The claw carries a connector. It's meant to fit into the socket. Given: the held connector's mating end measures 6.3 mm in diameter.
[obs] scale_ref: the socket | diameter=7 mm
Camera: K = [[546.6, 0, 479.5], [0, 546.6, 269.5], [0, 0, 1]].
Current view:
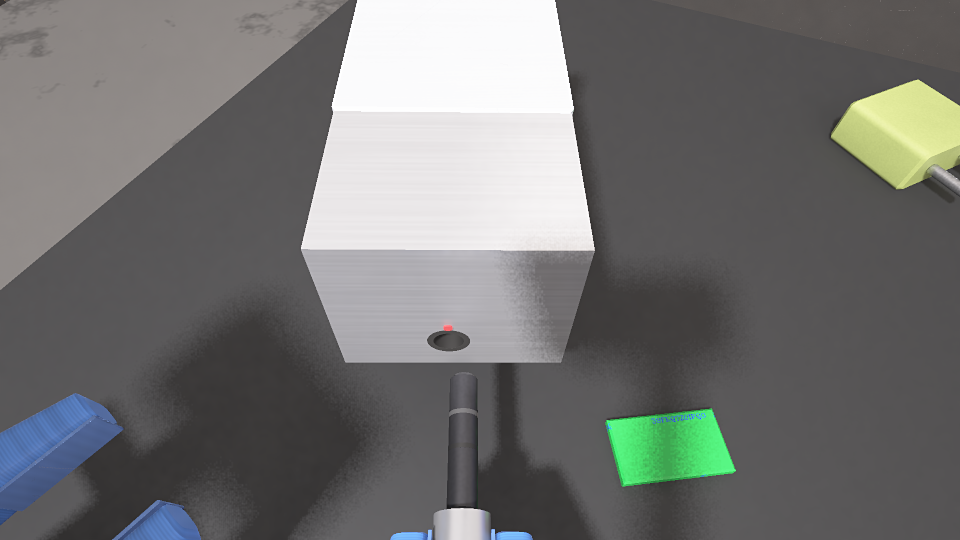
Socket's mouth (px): [448, 341]
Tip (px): [463, 376]
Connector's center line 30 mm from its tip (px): [462, 515]
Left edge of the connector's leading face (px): [454, 376]
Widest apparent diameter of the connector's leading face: 19 px
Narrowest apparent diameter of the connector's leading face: 8 px
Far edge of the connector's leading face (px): [463, 380]
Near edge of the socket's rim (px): [448, 333]
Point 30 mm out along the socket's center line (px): [444, 474]
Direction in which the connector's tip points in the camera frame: [-0.01, -0.81, 0.59]
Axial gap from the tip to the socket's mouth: 7 mm
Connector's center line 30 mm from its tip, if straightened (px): [462, 515]
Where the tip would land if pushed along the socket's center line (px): [464, 351]
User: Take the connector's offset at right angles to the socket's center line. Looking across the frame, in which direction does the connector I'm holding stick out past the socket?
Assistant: To the right.
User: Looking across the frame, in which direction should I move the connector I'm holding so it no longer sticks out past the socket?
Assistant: To the left.
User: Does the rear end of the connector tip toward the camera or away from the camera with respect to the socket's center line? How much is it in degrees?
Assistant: 0 deg
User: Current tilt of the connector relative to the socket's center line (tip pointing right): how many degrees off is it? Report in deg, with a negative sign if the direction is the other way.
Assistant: 0
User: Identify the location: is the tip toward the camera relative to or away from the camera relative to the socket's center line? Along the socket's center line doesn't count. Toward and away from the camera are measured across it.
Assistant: Away
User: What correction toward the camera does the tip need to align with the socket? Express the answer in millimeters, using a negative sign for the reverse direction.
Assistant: +5
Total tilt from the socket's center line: 0 deg
